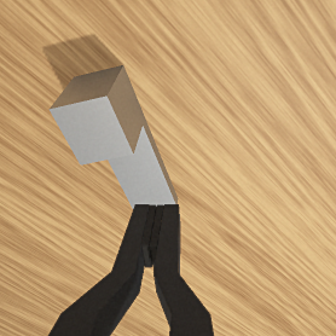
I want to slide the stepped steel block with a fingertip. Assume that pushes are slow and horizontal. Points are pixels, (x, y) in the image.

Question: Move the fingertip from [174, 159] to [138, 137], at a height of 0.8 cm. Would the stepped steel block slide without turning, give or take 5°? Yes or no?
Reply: No
